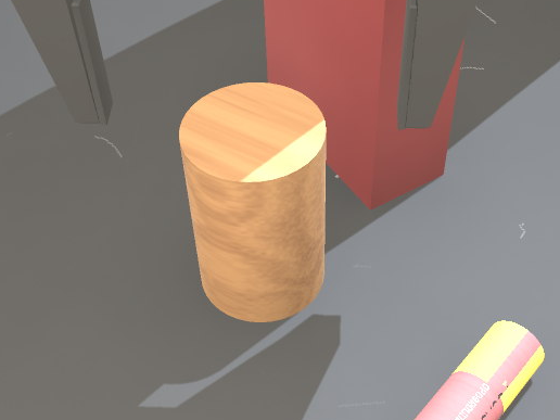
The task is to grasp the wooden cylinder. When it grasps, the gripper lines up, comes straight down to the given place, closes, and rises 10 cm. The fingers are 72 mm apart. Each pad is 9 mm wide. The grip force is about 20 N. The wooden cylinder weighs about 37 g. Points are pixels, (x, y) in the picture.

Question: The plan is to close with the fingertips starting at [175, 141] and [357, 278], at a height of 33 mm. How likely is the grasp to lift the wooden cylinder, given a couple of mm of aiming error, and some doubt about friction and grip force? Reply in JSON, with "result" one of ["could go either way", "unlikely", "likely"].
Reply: {"result": "likely"}
